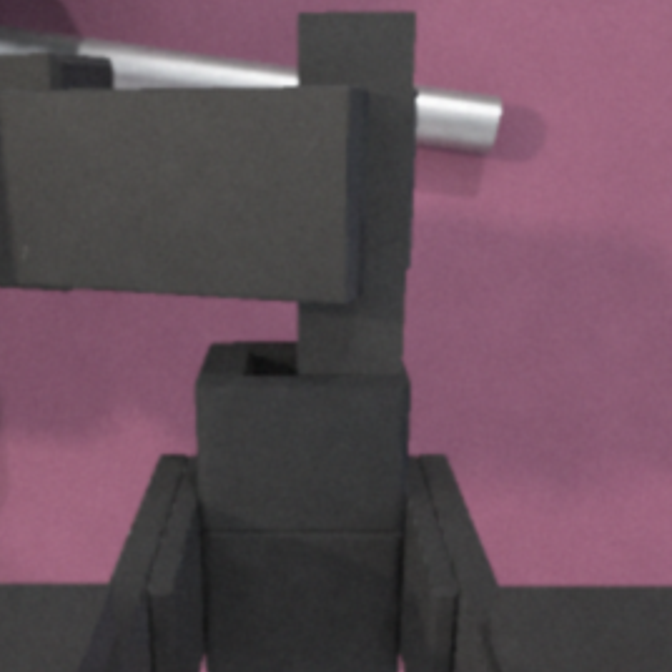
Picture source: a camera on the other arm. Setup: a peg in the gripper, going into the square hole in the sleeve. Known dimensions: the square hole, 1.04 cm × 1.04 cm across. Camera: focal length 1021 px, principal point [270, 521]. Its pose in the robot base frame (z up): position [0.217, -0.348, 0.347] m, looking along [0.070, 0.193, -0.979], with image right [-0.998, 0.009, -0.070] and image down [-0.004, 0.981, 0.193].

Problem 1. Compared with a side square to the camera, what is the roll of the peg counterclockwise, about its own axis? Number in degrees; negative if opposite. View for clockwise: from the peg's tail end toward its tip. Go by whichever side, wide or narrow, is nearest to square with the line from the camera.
3.3
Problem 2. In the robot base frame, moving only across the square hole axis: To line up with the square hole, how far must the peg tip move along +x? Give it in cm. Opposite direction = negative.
0.44
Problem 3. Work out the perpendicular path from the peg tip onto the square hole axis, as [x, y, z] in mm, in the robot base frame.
[4.4, -0.2, -0.8]
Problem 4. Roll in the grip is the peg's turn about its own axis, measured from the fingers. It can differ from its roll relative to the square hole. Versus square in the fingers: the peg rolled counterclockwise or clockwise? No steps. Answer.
counterclockwise
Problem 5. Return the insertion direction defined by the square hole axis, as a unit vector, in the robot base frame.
[0.01, 0.98, -0.19]
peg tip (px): [347, 363]
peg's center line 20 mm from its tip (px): [351, 147]
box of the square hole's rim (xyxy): [248, 350, 357, 375]
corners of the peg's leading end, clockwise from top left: [297, 352], [392, 351], [402, 374], [297, 375]
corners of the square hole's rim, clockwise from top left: [253, 351], [352, 350], [357, 374], [248, 375]
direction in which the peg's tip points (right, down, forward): [0.01, 0.93, 0.38]
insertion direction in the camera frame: [0.01, 0.93, 0.37]
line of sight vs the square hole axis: 76.9°
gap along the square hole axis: 0.02 cm
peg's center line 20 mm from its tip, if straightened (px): [351, 146]
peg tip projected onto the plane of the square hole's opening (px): [347, 364]
